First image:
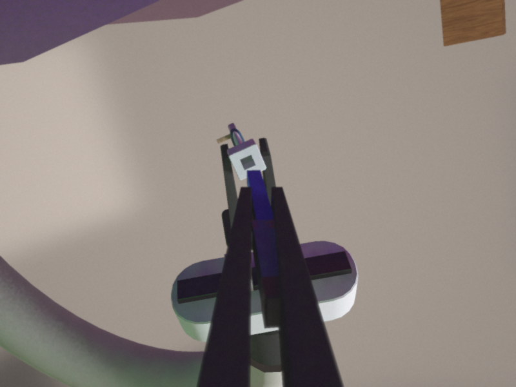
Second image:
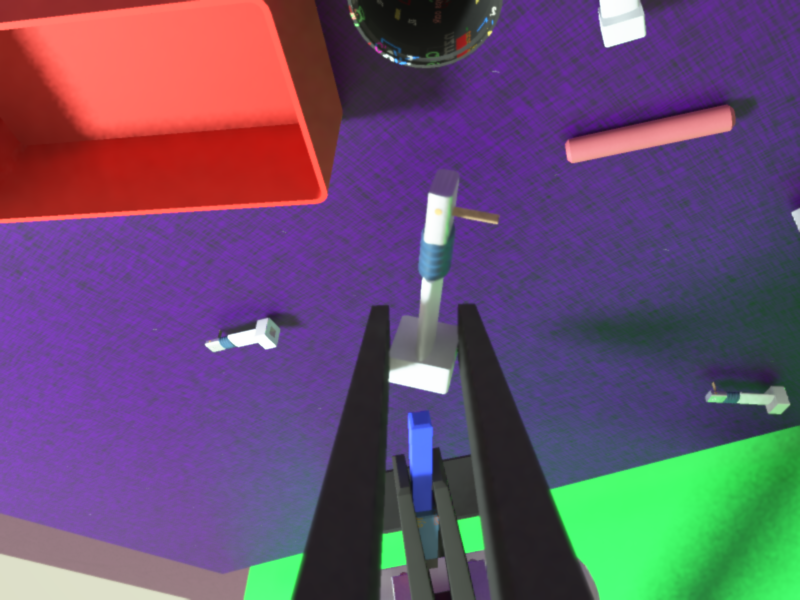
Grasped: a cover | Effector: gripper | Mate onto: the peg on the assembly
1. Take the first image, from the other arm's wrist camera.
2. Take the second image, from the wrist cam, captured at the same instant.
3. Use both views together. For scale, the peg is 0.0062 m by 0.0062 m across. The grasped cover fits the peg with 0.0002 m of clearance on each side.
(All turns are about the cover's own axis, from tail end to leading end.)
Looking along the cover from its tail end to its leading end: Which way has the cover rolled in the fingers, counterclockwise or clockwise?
Clockwise
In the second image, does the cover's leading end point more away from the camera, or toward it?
Away
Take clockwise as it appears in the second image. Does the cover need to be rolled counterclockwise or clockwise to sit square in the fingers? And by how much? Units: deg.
14° counterclockwise
